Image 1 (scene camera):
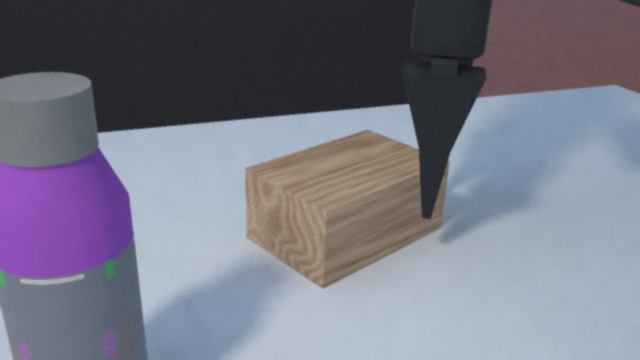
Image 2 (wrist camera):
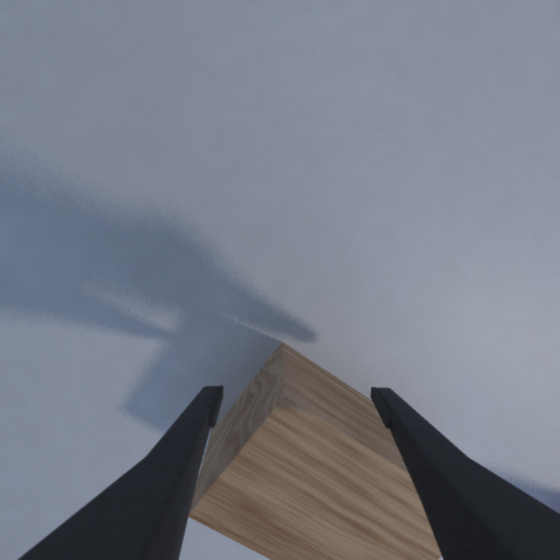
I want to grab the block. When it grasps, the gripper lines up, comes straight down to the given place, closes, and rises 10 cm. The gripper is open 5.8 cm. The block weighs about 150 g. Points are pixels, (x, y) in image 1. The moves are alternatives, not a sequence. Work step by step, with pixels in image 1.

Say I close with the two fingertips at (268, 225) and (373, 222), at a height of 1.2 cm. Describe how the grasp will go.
Way in: a finger hits the block at (264, 172).
Answer: A finger hits the block on the way in.

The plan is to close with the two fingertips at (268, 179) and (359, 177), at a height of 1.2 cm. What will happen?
Way in: a finger hits the block at (365, 133).
Answer: A finger hits the block on the way in.
